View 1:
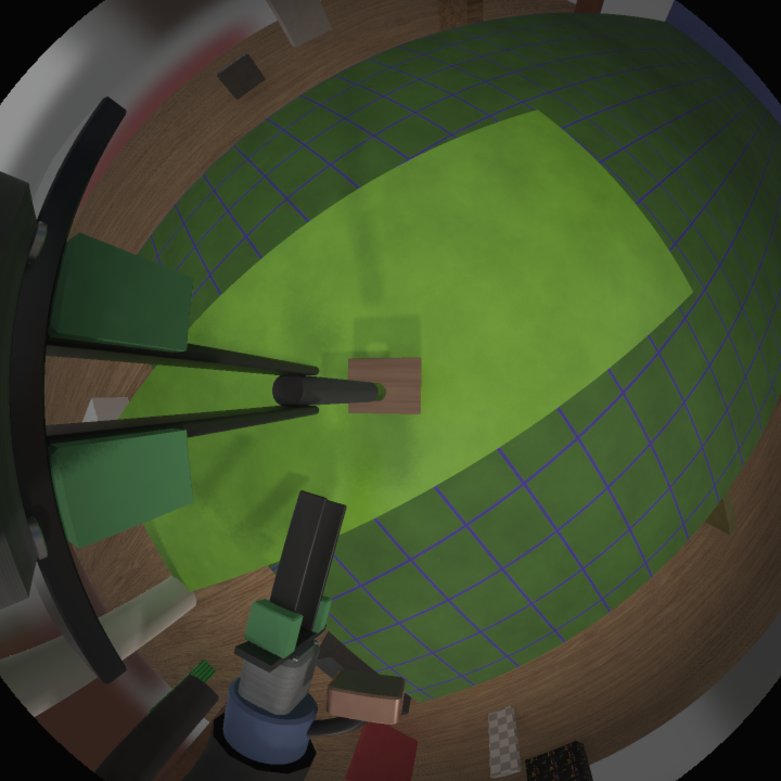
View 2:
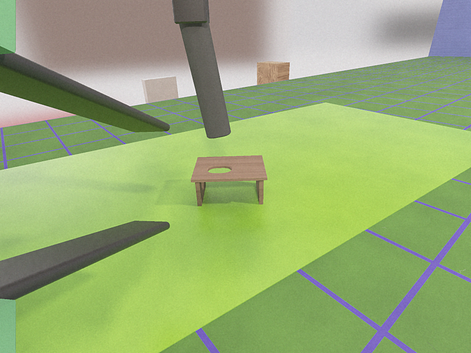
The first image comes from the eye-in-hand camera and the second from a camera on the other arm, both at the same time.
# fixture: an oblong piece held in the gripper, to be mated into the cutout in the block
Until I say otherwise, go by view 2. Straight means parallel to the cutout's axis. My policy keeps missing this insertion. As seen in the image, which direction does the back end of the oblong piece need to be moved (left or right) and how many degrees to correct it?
Right, 9 degrees
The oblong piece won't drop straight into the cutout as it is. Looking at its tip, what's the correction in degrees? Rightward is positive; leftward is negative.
-9°
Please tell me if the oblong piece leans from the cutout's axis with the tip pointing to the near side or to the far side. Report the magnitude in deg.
near side, 1 deg
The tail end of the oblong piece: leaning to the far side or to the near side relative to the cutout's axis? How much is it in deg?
far side, 1 deg
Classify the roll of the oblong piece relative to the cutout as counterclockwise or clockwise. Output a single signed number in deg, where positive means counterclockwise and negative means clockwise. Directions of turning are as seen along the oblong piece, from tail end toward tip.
0
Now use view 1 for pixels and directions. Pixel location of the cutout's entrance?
[373, 391]
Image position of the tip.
[366, 392]
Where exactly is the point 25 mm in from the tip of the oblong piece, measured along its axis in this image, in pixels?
[347, 391]
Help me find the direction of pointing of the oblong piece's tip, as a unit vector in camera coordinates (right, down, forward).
[0.32, 0.01, 0.95]
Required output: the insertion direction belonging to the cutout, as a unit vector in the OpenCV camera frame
[0.17, 0.00, 0.98]
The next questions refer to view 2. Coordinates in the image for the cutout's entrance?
[219, 168]
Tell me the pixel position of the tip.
[219, 135]
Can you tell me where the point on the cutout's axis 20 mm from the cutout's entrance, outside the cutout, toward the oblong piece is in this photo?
[217, 142]
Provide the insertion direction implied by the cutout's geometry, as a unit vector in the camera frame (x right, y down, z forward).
[0.03, 0.89, 0.45]
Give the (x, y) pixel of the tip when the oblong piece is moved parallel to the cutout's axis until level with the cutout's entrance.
[221, 168]
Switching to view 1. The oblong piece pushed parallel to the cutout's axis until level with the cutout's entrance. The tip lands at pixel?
[375, 391]
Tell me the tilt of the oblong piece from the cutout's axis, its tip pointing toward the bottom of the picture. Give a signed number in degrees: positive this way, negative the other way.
1
